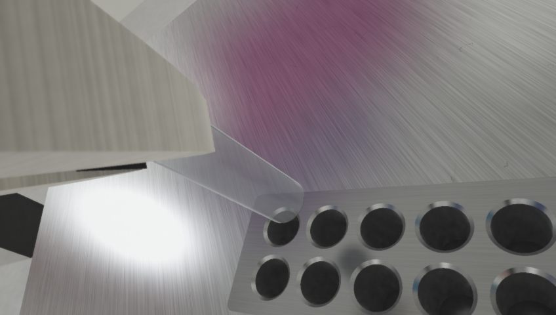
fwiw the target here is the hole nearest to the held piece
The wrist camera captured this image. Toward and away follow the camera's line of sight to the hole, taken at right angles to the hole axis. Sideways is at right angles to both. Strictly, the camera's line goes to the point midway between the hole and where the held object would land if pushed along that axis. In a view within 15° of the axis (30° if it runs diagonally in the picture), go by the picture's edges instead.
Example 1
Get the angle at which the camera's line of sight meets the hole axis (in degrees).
34
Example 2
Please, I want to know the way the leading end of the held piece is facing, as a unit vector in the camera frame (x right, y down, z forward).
[0.57, 0.41, 0.71]
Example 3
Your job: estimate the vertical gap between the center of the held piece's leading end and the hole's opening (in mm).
40
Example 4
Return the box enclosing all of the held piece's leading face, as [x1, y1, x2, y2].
[269, 182, 303, 221]
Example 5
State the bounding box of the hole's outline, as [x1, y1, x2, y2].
[308, 208, 345, 245]
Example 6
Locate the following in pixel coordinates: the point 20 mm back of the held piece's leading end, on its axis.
(259, 186)
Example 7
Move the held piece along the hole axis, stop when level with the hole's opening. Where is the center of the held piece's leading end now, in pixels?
(323, 234)
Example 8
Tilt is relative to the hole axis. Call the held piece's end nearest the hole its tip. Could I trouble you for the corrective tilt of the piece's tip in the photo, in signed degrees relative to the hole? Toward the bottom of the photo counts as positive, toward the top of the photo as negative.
+7°
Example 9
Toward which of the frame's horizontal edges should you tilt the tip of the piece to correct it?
Toward the bottom edge
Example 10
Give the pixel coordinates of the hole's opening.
(326, 226)
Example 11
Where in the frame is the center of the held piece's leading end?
(286, 201)
